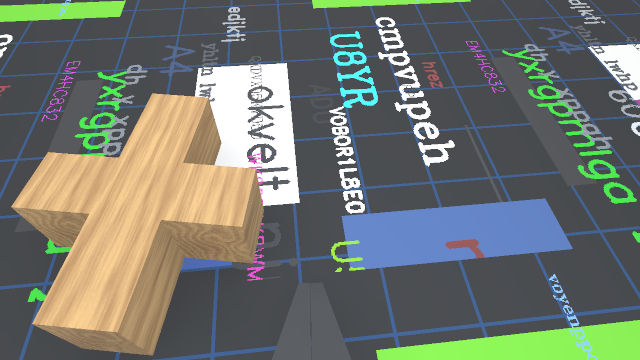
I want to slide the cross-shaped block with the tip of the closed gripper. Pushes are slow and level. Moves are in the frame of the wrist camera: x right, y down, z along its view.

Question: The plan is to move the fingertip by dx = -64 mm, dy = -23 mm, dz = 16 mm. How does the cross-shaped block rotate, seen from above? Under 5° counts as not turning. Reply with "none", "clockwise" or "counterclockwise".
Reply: none
